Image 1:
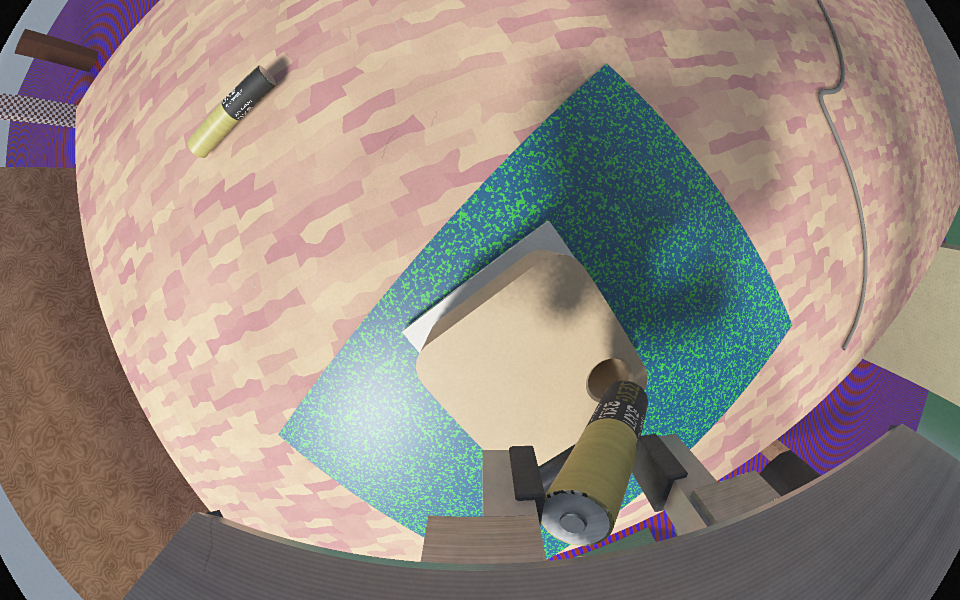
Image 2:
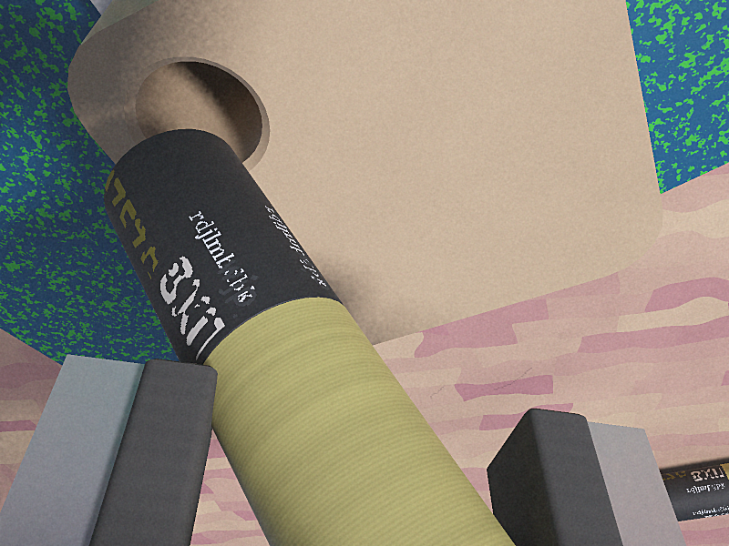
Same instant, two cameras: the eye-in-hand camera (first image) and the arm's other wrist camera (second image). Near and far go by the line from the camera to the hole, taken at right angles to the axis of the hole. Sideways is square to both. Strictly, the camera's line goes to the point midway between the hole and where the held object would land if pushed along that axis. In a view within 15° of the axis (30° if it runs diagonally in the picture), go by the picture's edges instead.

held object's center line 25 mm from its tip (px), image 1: (612, 435)
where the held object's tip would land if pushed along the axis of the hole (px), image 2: (198, 118)
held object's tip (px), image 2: (174, 186)
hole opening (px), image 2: (198, 124)
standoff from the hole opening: 17.4 mm
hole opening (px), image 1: (609, 380)
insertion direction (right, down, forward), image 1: [0.00, -0.21, 0.98]
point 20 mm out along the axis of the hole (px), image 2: (169, 205)
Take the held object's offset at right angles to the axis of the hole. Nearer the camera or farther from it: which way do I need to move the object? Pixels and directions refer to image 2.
Farther from it.
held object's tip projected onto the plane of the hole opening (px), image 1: (609, 383)
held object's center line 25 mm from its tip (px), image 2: (254, 320)
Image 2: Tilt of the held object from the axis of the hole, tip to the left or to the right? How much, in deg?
31° left
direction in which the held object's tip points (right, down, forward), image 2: [-0.52, -0.67, 0.53]
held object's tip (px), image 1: (625, 402)
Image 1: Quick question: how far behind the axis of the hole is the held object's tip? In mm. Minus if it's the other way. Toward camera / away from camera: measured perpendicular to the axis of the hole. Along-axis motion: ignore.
0.8
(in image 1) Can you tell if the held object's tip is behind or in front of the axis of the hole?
behind
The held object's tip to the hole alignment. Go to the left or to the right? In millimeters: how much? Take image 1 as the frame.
0.8 mm right
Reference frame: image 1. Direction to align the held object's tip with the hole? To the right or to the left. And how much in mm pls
0.8 mm right
